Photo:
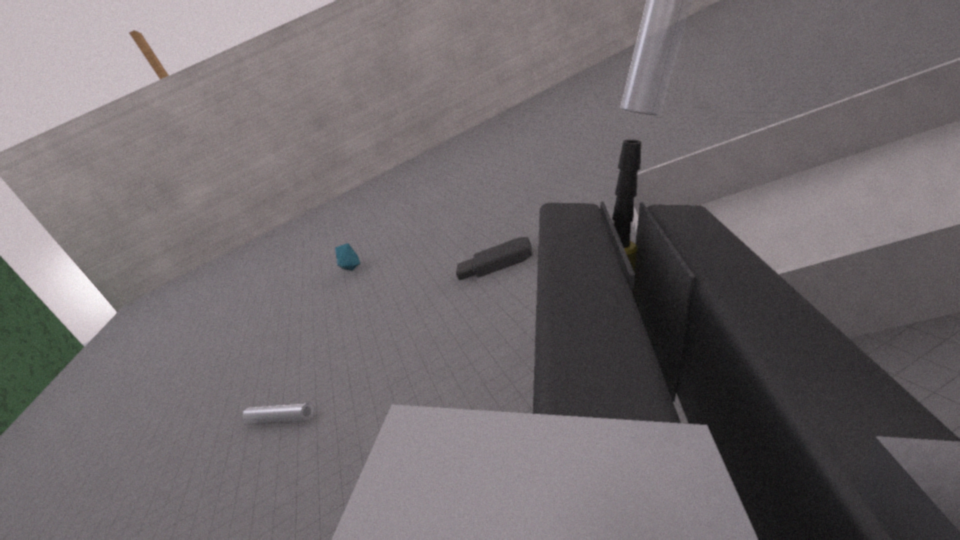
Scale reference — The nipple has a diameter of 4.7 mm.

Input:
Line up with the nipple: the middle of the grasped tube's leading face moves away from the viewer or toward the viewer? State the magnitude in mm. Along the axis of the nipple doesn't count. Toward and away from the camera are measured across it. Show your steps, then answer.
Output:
Leading end at (639, 111), nipple at (632, 141)
Gap along the axis ≈ 5.2 mm
Pushed straight on, it lands at (636, 137)
Its miss has a component of 4.9 px away from the viewer
Scale that way ≈ 1.19 px/mm
Offset = 4.9 / 1.19 = 4.1 mm
Answer: 4.1 mm toward
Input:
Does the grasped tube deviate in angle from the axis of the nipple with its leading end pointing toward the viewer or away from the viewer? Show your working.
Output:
Leading end at (639, 111)
10 mm back along its center line: (653, 59)
If it were straight, that would be at (646, 59)
The difference has a component of 0.6 px away from the viewer
At about 0.57 px/mm, that's 0.6 / 0.57 = 1.1 mm
Its tail end leans asin(1.1 / 10) = 6° that way, so its leading end points toward the viewer
Answer: toward
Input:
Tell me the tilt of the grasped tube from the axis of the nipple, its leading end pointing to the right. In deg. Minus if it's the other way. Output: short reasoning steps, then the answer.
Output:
Leading end at (639, 111)
10 mm back along its center line: (653, 59)
If it were straight, that would be at (646, 59)
The difference has a component of 7.0 px to the right
At about 5.29 px/mm, that's 7.0 / 5.29 = 1.3 mm
Its tail end leans asin(1.3 / 10) = 7° that way, so its leading end points to the left
Answer: -7
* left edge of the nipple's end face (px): (623, 141)
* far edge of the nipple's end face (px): (632, 139)
